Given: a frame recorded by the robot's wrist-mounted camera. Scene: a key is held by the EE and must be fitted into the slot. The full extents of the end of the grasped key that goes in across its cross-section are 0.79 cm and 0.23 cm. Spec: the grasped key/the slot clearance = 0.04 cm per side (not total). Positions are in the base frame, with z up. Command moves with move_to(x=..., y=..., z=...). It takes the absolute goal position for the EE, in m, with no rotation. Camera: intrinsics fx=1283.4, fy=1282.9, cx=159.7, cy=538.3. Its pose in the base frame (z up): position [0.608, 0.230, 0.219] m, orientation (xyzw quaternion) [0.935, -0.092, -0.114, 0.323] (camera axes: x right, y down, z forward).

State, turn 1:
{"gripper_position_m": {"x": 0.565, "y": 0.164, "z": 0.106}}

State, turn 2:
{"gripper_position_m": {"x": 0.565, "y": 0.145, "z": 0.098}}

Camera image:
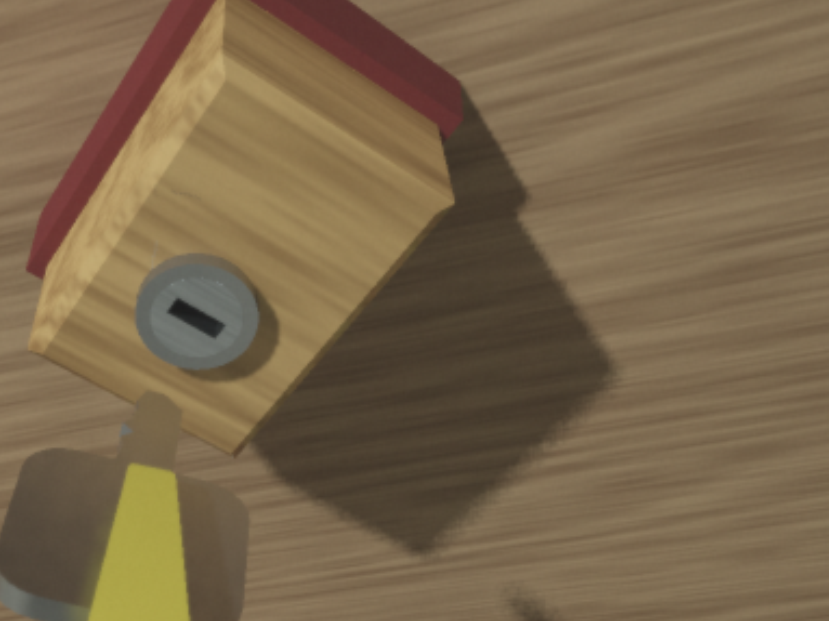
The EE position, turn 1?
{"x": 0.565, "y": 0.164, "z": 0.106}
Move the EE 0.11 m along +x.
move_to(x=0.675, y=0.145, z=0.098)
